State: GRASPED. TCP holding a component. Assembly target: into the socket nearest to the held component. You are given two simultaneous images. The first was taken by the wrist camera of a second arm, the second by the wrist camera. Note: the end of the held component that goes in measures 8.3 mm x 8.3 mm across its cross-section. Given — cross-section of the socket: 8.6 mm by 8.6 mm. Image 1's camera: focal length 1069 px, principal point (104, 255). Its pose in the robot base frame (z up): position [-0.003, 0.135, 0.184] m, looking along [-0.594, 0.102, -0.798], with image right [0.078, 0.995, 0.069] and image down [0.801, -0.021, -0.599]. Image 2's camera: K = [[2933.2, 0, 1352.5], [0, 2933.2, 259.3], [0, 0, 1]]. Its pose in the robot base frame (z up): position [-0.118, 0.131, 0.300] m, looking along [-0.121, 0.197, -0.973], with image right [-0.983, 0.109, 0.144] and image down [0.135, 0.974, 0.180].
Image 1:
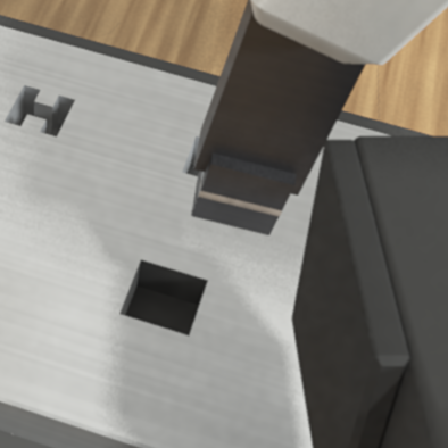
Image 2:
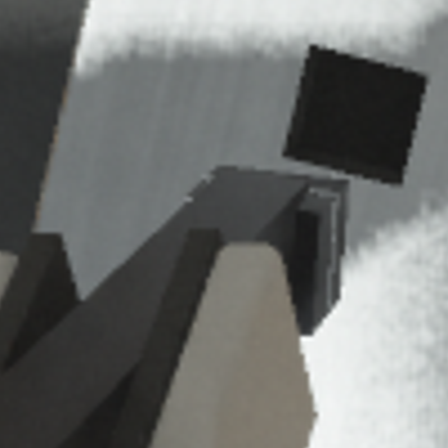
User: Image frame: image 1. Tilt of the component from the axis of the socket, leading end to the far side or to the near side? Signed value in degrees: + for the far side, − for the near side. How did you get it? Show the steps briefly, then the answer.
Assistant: Leading end at (233, 196)
10 mm back along its center line: (261, 133)
If it were straight, that would be at (251, 129)
The difference has a component of 1.4 px to the near side
At about 7.44 px/mm, that's 1.4 / 7.44 = 0.2 mm
Its tail end leans asin(0.2 / 10) = 1° that way, so its leading end points to the far side
=> 1
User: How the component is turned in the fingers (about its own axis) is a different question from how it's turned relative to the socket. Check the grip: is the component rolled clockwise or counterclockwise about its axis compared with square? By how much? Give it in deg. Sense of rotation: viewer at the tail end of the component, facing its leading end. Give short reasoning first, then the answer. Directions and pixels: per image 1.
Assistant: Across its leading end, its midline runs from (197, 187) to (270, 205)
Square in the fingers, that would run from (196, 192) to (270, 200)
So it's rolled about 9° clockwise
=> Clockwise, 9 degrees
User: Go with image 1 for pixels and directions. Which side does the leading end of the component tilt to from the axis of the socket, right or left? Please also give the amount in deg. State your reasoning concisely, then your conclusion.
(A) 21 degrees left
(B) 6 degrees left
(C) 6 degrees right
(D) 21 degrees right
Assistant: Leading end at (233, 196)
10 mm back along its center line: (261, 133)
If it were straight, that would be at (251, 129)
The difference has a component of 10.8 px right
At about 10.47 px/mm, that's 10.8 / 10.47 = 1.0 mm
Its tail end leans asin(1.0 / 10) = 6° that way, so its leading end points left
=> B
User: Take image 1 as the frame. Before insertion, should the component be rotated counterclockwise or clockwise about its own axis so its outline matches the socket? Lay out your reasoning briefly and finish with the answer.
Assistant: Across its leading end, its midline runs from (197, 187) to (270, 205)
Matched to the socket, that would run from (198, 183) to (269, 209)
So it's rolled about 8° counterclockwise
=> Clockwise
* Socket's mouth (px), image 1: (164, 296)
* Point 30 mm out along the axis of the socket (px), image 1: (199, 121)
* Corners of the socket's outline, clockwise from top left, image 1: (140, 259), (208, 280), (189, 336), (119, 314)
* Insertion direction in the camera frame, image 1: [-0.07, 0.60, 0.80]
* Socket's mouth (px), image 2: (355, 116)
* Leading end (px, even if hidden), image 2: (281, 230)
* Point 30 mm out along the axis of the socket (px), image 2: (266, 179)
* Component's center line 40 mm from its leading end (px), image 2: (98, 431)
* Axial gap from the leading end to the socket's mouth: 20.7 mm
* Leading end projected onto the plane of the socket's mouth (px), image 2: (341, 182)
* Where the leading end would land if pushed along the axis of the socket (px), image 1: (205, 308)
